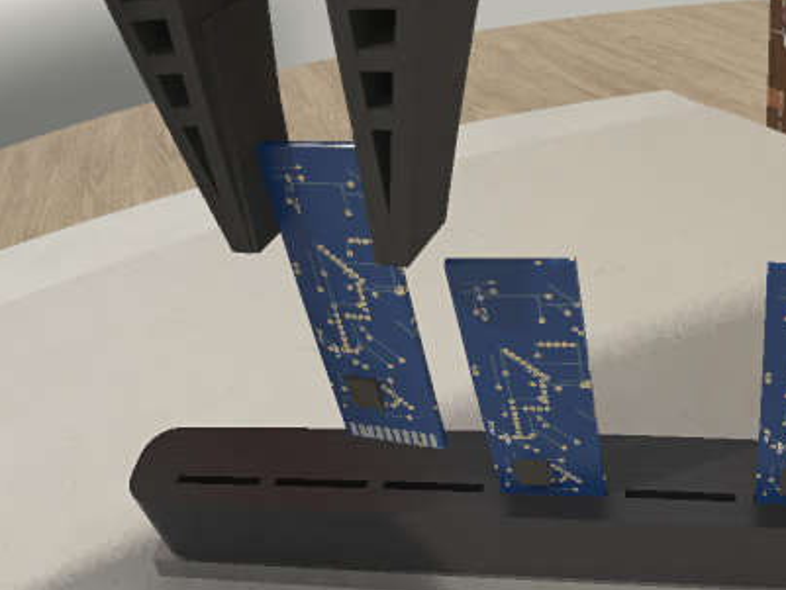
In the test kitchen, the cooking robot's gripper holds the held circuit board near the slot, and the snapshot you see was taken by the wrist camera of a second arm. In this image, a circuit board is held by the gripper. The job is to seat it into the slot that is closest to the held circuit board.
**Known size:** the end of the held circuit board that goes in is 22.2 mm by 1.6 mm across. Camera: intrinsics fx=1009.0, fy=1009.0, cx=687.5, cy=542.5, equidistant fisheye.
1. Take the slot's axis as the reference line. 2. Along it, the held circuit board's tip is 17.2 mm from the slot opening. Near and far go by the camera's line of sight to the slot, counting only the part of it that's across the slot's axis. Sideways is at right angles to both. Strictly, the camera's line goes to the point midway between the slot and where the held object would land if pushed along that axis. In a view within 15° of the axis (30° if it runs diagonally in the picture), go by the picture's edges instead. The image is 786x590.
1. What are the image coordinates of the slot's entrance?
[432, 486]
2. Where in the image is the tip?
[397, 439]
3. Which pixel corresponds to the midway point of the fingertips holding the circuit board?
[337, 235]
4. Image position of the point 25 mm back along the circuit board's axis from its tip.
[368, 344]
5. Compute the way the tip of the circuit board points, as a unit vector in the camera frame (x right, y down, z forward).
[0.02, 0.63, 0.78]
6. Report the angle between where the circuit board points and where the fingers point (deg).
4
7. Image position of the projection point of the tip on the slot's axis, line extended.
[414, 433]
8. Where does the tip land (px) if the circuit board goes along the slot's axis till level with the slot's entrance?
[416, 492]
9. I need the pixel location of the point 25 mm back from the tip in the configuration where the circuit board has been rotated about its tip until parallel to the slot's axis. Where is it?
[365, 350]
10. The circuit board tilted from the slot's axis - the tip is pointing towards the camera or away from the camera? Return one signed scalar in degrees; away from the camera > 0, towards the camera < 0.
-3
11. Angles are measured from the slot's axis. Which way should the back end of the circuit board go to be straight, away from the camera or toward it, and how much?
Toward the camera, 3 degrees.
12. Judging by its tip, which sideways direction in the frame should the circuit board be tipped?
Right
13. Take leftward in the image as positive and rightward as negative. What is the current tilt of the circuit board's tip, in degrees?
2°
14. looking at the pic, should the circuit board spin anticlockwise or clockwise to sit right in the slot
anticlockwise
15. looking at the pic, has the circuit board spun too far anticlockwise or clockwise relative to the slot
clockwise
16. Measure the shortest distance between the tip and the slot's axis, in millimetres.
3.6
